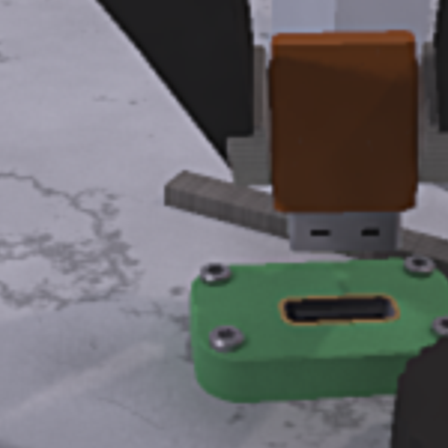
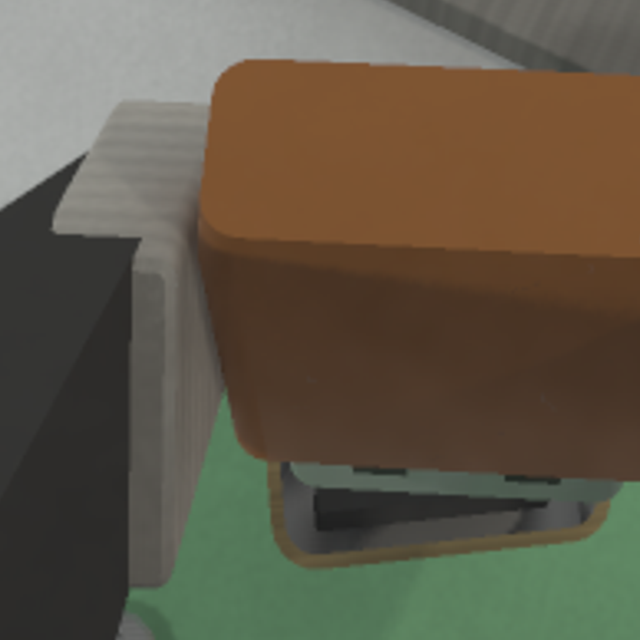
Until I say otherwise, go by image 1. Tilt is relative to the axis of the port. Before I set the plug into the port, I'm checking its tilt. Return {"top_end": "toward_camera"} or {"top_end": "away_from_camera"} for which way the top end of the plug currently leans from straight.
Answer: {"top_end": "away_from_camera"}
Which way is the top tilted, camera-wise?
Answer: Away from the camera.
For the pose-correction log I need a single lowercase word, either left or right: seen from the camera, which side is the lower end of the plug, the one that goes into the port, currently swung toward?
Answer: right
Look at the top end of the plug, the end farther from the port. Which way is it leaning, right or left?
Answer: Left
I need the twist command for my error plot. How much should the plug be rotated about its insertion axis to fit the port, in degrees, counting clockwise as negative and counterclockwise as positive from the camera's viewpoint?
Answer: 10°
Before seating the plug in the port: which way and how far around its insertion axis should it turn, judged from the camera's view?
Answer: counterclockwise 10°
